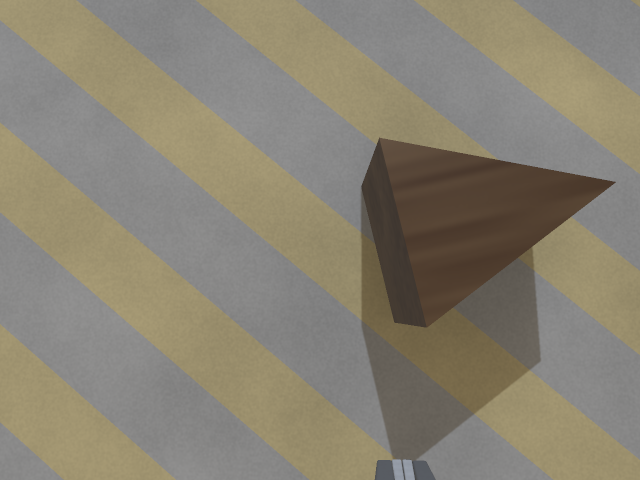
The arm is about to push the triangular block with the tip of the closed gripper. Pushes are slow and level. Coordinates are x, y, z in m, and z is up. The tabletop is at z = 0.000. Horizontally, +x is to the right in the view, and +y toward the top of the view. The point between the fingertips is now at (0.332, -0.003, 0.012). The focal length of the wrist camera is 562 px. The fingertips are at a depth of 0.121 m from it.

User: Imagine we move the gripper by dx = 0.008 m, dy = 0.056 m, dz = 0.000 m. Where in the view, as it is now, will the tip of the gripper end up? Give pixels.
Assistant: (429, 218)

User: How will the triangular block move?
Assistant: It slides, and turns clockwise by about 35° (seen from above).
